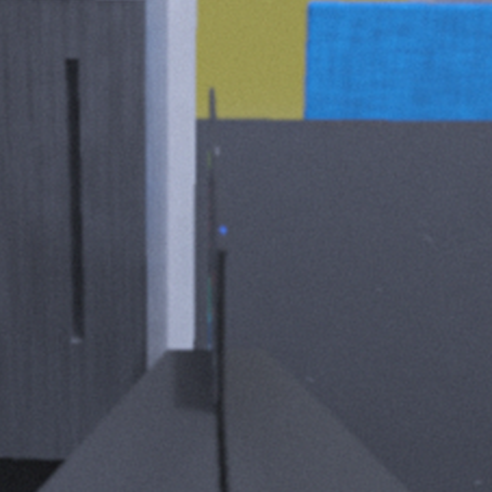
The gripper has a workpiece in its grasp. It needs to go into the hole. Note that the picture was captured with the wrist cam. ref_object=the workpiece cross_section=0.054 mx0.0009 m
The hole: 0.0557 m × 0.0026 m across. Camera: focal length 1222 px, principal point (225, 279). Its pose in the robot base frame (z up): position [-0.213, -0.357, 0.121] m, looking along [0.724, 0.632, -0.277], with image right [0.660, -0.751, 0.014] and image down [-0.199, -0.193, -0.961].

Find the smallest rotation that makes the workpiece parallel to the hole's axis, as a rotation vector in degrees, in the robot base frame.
[-3, 4, -5]
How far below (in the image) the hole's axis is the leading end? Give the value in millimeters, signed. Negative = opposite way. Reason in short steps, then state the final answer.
Leading end at (210, 233), hole at (74, 204)
Gap along the axis ≈ 9.9 mm
Pushed straight in, it lands at (214, 220)
Its miss has a component of 13.8 px toward the bottom of the picture
Scale that way ≈ 5.1 px/mm
Offset = 13.8 / 5.1 = 2.7 mm
Final answer: 2.7
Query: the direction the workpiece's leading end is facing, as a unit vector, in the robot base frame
[0.73, 0.68, 0.08]
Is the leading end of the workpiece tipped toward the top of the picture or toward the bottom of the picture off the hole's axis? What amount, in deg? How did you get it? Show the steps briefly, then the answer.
Leading end at (210, 233)
50 mm back along its center line: (214, 342)
If it were straight, that would be at (185, 315)
The difference has a component of 26.8 px toward the bottom of the picture
At about 6.57 px/mm, that's 26.8 / 6.57 = 4.1 mm
Its back end leans asin(4.1 / 50) = 5° that way, so its leading end points toward the top of the picture
Final answer: 5° up
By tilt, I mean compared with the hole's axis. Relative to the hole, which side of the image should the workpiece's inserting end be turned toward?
Right
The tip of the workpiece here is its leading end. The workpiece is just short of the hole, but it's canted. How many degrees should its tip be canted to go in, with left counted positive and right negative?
-5°
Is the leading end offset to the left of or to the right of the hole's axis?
Right
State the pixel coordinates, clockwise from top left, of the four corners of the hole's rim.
(65, 58), (78, 58), (84, 342), (71, 342)
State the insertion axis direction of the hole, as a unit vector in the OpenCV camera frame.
[0.06, -0.28, 0.96]
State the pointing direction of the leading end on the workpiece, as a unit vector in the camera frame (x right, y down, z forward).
[-0.02, -0.35, 0.94]
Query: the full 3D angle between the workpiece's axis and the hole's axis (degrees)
7
